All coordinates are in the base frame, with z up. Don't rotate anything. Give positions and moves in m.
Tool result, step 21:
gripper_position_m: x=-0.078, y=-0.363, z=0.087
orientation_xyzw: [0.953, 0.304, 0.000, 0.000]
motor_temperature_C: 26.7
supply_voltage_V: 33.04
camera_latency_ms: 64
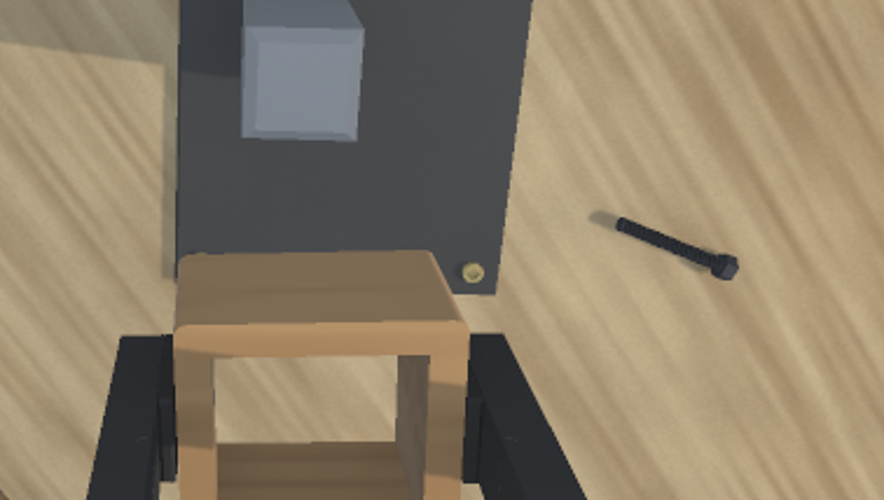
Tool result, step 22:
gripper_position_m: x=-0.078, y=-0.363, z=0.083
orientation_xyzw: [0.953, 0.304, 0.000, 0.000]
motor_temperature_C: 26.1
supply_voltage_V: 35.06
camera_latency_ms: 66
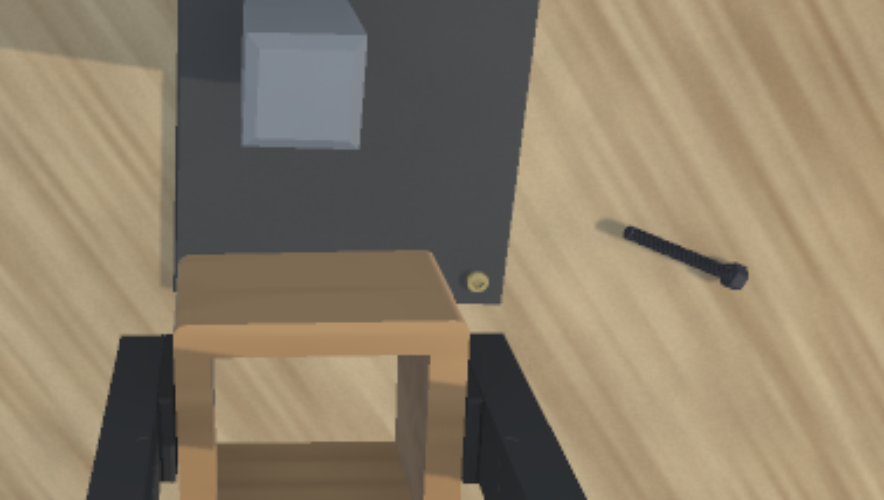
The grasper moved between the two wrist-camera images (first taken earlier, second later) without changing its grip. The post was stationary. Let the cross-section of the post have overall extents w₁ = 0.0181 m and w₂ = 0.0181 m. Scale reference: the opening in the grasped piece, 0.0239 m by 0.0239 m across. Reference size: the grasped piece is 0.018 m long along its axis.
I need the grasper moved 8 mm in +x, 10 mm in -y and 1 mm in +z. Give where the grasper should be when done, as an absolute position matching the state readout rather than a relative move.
x=-0.070, y=-0.373, z=0.084
